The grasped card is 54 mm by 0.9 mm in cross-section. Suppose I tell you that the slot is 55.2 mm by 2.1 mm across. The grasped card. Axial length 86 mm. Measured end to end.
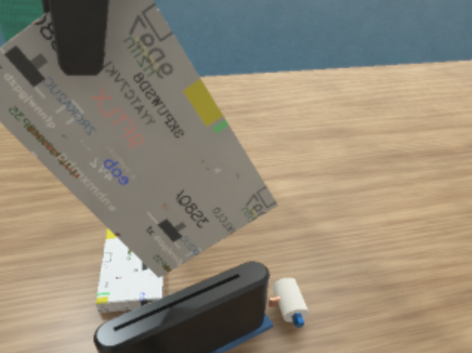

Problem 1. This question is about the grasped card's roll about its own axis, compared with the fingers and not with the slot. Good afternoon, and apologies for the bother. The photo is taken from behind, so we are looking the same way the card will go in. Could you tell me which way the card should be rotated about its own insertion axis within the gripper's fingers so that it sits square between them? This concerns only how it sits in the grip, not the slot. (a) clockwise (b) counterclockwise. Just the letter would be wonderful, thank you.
b
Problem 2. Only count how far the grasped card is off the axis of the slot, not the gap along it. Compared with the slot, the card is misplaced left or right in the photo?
Right
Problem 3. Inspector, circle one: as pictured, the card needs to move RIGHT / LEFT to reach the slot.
Left
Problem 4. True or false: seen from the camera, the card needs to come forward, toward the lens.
True
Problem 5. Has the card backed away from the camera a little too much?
Yes
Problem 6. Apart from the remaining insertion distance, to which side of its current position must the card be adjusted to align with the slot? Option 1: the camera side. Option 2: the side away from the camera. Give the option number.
1
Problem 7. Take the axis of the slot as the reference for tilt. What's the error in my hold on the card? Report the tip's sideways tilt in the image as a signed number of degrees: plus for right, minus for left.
30°
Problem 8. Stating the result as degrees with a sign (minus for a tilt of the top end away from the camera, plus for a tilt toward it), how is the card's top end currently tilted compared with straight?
-8°
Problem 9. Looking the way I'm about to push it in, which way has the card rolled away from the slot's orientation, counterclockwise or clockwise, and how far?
Clockwise, 16°.
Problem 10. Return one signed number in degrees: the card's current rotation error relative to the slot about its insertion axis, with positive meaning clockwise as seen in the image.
16
